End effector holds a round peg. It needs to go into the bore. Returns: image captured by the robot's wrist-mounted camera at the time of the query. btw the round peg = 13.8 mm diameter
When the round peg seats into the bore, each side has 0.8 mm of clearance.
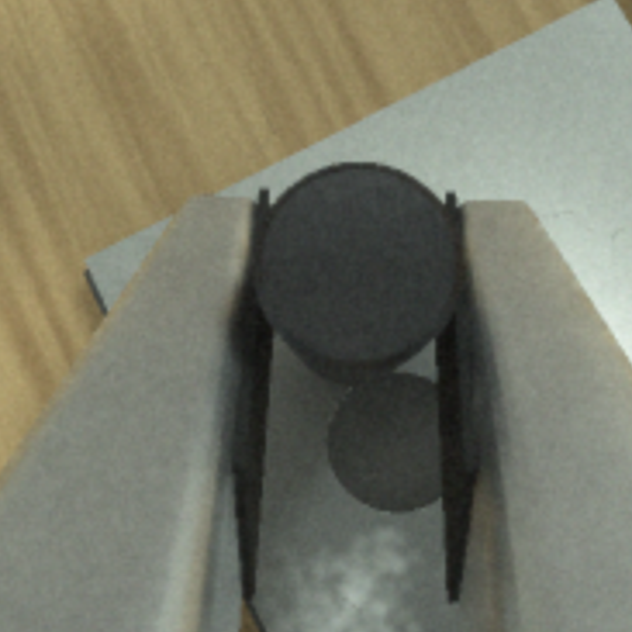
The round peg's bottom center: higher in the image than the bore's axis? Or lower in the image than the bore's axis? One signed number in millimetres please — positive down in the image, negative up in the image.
-12.8
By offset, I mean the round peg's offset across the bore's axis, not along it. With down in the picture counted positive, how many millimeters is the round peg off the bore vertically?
-12.8 mm
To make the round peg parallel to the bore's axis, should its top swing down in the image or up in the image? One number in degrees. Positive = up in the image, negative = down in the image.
2
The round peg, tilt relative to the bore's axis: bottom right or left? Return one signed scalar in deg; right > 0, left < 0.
-2
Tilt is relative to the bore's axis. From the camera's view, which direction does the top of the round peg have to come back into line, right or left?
Left
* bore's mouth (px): (397, 442)
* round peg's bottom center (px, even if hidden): (352, 320)
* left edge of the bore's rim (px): (326, 442)
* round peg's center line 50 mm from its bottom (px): (357, 272)
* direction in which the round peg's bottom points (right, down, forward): [0.02, 0.24, 0.97]
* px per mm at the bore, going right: 9.3
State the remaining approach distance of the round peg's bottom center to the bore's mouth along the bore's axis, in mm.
Can't tell exactly from nearly end-on: about 2 to 17 mm. A look from the side would settle it.
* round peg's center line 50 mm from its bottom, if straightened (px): (335, 242)
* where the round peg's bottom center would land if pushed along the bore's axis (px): (353, 325)
